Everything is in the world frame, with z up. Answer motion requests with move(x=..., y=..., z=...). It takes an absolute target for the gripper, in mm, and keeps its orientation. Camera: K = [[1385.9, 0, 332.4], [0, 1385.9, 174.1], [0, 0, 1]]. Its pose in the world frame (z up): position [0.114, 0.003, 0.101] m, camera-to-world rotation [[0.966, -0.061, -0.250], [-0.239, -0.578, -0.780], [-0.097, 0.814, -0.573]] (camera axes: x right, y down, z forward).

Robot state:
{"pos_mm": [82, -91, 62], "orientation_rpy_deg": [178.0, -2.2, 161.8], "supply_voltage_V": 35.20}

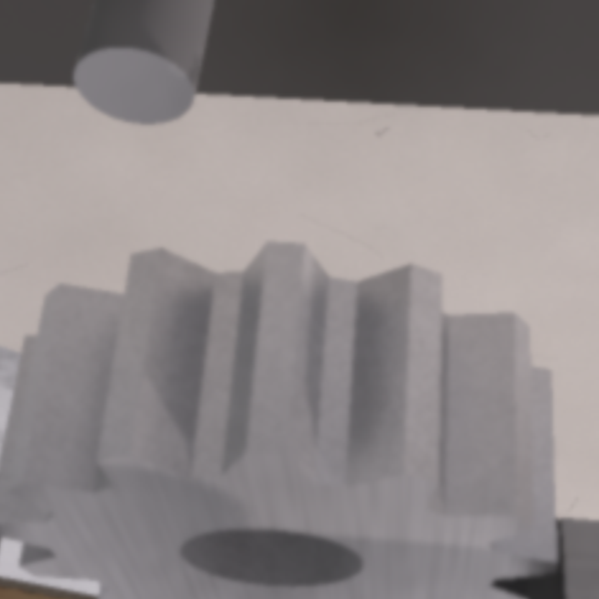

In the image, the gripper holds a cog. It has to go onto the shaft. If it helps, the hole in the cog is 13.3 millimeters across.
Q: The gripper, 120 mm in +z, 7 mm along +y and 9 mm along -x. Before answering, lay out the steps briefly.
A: Now at [82, -91, 62]
Move by [-9, 7, 120]
x: 82 - 9 = 73
y: -91 + 7 = -84
z: 62 + 120 = 182
=> move(x=73, y=-84, z=182)

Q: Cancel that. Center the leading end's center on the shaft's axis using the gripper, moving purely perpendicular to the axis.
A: move(x=67, y=-83, z=62)
